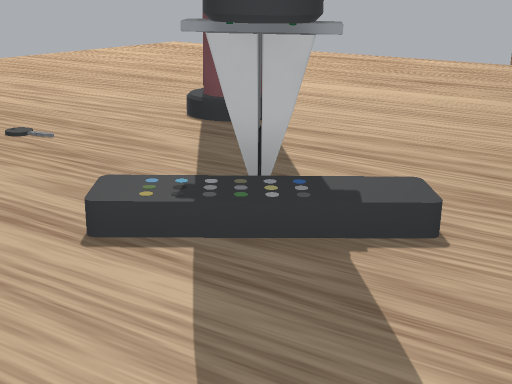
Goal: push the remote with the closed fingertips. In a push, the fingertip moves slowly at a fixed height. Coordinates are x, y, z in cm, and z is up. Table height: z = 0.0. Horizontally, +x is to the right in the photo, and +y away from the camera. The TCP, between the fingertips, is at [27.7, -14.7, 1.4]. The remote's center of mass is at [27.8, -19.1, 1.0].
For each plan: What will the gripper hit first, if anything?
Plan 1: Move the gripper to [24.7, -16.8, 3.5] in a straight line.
Nothing
